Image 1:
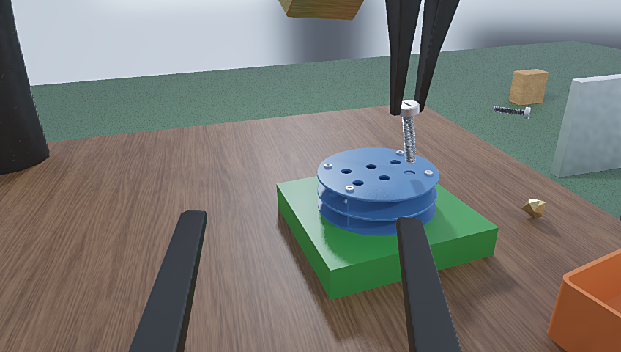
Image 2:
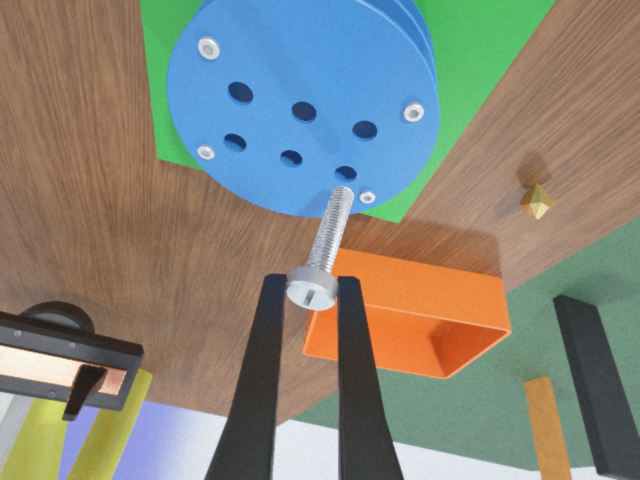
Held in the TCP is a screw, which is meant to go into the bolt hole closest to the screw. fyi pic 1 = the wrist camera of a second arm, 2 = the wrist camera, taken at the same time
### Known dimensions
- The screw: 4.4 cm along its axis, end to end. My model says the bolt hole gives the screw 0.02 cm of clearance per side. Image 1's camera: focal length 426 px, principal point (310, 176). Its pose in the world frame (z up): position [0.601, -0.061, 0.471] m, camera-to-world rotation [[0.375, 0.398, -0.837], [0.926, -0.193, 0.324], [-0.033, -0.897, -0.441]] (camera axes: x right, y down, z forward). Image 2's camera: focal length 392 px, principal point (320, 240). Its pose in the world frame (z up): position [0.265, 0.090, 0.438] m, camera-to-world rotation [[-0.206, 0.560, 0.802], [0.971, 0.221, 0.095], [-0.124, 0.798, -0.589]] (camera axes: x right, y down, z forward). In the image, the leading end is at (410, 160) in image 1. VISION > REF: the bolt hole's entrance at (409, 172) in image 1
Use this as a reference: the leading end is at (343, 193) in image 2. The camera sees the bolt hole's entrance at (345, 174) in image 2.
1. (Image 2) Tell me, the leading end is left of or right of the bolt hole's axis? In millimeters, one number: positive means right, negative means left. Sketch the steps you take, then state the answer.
Leading end at (343, 193), bolt hole at (345, 174)
Gap along the axis ≈ 9.7 mm
Pushed straight in, it lands at (345, 174)
Its miss has a component of 0.3 px right
Scale that way ≈ 2.71 px/mm
Offset = 0.3 / 2.71 = 0.1 mm
Answer: 0.1

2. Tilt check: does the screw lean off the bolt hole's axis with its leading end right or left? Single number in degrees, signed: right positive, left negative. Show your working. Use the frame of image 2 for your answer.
Leading end at (343, 193)
30 mm back along its center line: (321, 260)
If it were straight, that would be at (334, 264)
The difference has a component of 14.0 px left
At about 3.22 px/mm, that's 14.0 / 3.22 = 4.3 mm
Its rear end leans asin(4.3 / 30) = 8° that way, so its leading end points right
Answer: 8
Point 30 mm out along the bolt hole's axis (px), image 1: (412, 134)
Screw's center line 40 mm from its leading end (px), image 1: (407, 109)
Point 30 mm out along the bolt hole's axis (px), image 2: (337, 239)
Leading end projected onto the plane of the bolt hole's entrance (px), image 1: (409, 172)
